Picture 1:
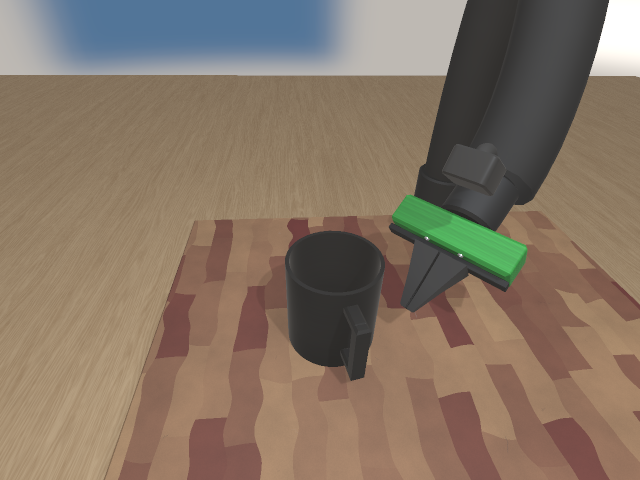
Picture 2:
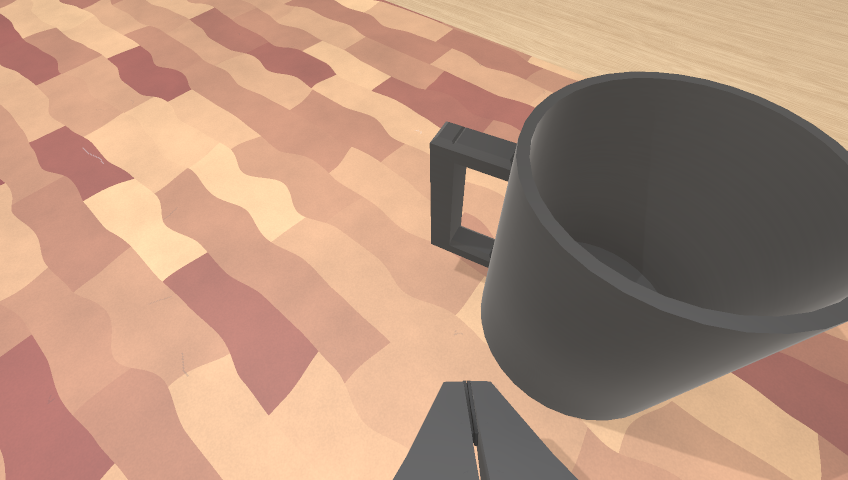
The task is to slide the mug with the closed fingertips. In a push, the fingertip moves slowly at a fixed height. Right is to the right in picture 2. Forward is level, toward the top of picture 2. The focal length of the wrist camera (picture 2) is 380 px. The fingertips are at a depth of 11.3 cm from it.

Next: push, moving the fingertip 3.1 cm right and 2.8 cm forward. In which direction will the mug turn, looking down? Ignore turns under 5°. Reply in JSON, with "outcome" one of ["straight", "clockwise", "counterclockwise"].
{"outcome": "straight"}
